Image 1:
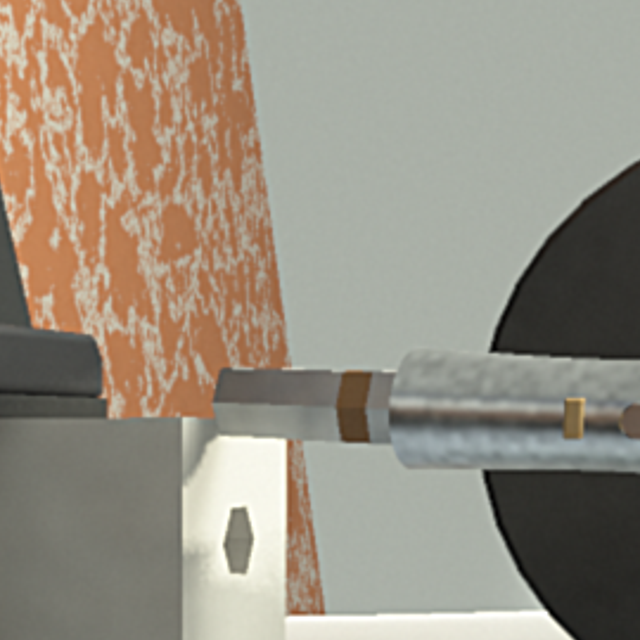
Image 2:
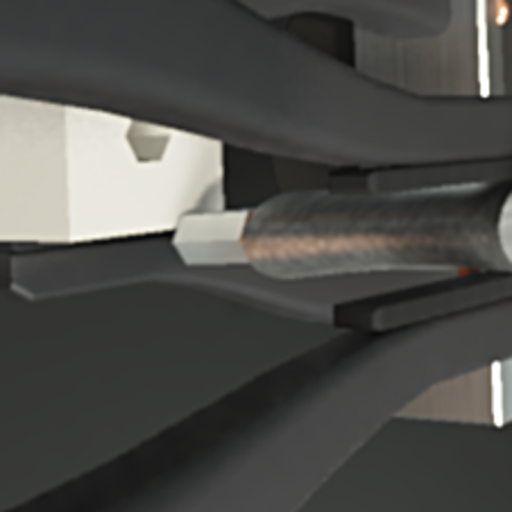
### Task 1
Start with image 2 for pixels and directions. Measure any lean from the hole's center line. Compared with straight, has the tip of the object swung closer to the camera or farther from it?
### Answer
farther
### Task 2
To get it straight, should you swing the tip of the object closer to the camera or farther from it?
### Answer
closer
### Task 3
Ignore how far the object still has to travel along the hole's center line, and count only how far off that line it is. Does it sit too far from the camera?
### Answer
Yes.
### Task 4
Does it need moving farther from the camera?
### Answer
No.
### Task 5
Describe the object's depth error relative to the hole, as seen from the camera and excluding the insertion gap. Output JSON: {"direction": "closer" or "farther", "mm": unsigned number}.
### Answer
{"direction": "farther", "mm": 5}
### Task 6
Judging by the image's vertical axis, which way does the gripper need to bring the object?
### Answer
Up
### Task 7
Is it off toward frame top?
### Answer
No
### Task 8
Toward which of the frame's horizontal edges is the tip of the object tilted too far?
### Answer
Toward the bottom edge
